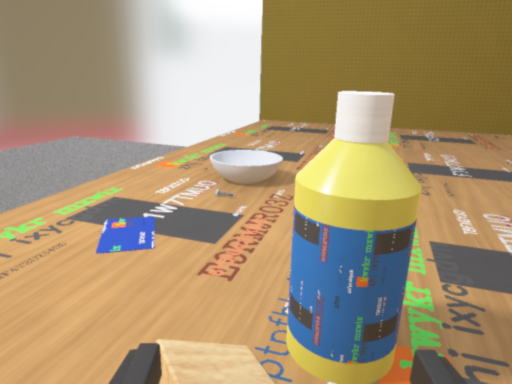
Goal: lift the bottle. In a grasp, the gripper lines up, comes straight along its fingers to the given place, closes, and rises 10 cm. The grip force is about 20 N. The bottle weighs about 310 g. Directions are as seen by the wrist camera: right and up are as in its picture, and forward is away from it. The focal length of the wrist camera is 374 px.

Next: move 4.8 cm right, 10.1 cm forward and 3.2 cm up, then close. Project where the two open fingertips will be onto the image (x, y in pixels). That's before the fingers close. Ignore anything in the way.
(293, 220) and (421, 223)

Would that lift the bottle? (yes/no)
yes

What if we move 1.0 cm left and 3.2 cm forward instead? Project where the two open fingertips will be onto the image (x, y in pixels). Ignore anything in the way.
(157, 320) and (349, 324)

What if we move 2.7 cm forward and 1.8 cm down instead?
(180, 376) and (379, 380)
